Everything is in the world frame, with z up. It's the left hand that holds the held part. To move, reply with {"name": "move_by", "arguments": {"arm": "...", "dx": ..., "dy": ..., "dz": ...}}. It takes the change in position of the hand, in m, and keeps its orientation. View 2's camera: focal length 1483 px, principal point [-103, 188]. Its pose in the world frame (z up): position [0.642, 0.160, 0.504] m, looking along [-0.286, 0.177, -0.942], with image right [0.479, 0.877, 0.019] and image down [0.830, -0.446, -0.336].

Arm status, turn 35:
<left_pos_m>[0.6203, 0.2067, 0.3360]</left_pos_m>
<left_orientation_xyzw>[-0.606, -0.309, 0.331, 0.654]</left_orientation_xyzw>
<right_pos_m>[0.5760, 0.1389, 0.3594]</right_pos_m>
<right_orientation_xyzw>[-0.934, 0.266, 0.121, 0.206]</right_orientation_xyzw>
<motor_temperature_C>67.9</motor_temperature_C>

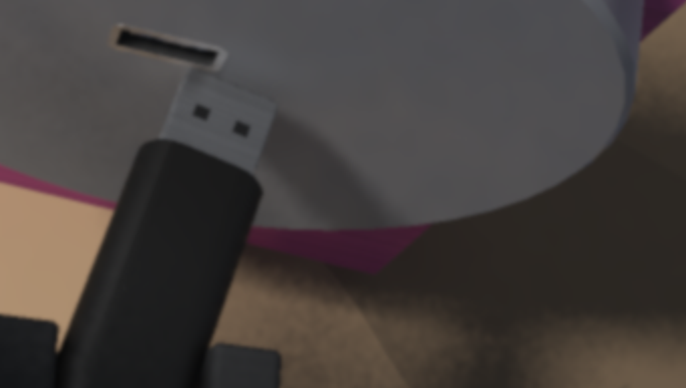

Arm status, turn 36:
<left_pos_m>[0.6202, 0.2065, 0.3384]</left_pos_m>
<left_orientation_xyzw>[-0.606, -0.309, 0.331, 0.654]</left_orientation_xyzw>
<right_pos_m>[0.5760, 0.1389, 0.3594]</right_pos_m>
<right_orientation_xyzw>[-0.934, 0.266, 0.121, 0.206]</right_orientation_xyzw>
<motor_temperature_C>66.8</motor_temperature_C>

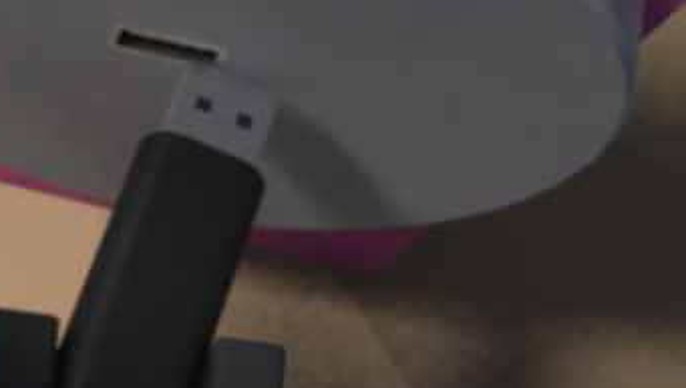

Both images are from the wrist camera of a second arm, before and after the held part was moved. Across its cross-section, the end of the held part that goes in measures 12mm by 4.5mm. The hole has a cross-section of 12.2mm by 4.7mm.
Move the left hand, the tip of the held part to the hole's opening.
{"name": "move_by", "arguments": {"arm": "left", "dx": -0.0072, "dy": -0.0059, "dz": 0.0031}}
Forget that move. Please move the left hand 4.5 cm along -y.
{"name": "move_by", "arguments": {"arm": "left", "dx": 0.0000, "dy": -0.0450, "dz": 0.0000}}
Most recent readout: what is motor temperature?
66.8 C
